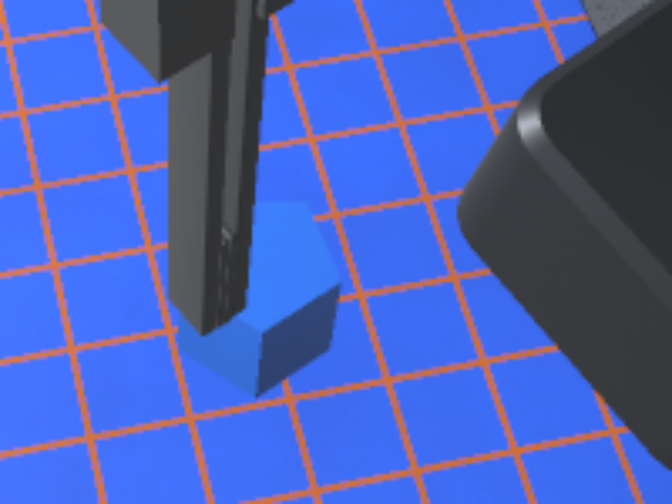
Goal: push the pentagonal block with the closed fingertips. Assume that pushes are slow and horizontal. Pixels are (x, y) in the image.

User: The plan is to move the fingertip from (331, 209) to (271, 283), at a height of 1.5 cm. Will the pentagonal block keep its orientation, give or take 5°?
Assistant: Yes.

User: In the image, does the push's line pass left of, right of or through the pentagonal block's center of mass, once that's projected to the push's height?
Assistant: Through it

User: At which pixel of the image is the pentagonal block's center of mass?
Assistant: (256, 294)
